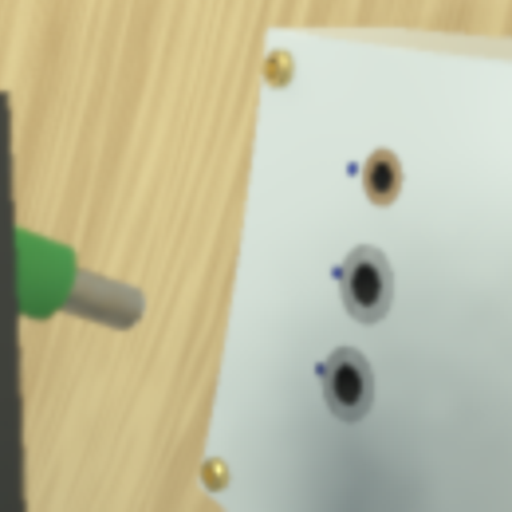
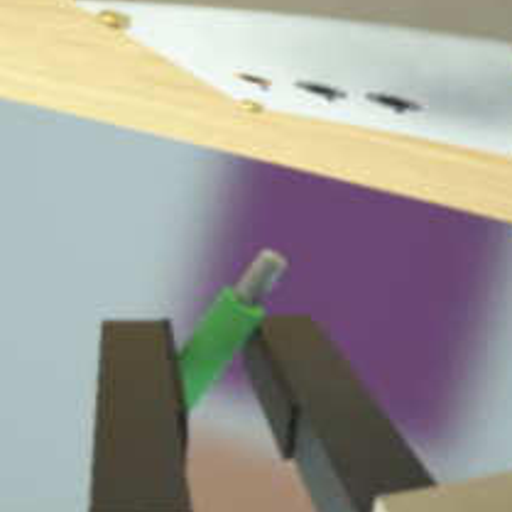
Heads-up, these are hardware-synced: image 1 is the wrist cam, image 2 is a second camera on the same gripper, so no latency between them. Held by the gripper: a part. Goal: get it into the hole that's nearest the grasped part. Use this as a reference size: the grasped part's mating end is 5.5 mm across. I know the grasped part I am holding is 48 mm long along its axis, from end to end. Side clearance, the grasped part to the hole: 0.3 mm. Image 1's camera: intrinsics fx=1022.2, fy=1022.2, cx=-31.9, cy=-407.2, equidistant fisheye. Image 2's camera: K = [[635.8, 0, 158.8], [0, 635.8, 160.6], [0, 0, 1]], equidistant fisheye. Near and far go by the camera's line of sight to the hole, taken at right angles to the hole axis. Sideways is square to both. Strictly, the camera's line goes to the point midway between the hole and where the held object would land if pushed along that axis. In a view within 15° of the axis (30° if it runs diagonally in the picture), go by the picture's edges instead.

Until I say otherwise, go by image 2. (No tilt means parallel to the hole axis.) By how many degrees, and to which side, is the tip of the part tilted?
19° to the right
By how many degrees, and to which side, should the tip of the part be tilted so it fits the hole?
19° to the left
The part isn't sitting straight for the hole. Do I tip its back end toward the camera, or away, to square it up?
Toward
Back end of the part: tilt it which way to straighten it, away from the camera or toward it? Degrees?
Toward the camera, 10°
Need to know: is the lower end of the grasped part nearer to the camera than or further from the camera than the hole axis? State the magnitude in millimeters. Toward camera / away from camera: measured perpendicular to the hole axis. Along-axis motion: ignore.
0.5 mm further
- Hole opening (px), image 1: (366, 284)
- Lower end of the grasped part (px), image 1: (135, 311)
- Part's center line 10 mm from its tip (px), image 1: (60, 286)
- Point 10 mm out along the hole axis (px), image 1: (302, 295)
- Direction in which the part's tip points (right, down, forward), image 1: [0.85, 0.52, 0.09]
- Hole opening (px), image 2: (320, 90)
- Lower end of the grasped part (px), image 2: (276, 255)
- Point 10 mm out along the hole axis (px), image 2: (308, 140)
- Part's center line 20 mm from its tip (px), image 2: (218, 336)
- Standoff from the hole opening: 32.6 mm
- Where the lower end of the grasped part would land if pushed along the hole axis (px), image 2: (318, 90)
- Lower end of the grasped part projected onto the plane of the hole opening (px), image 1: (365, 280)
